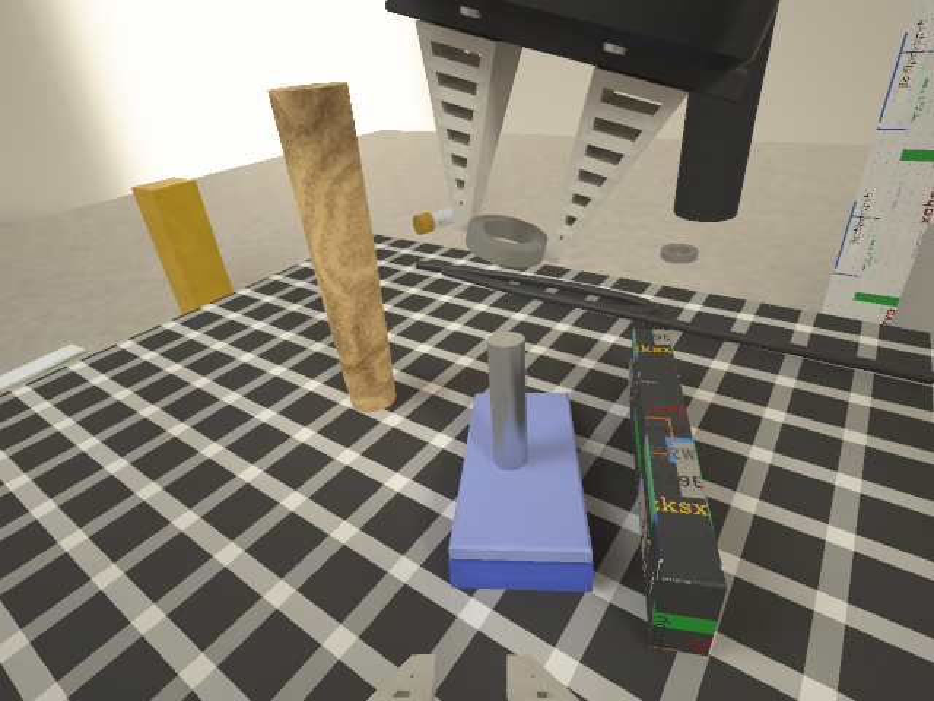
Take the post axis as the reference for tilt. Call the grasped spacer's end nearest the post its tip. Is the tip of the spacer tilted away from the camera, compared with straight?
Yes
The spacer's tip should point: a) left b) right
b
